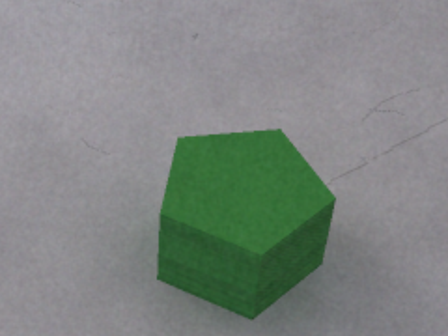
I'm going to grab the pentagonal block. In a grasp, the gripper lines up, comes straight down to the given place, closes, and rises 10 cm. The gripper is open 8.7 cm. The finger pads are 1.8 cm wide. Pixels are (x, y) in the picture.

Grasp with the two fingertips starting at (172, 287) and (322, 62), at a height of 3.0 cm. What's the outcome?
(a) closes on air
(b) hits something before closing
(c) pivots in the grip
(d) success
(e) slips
a
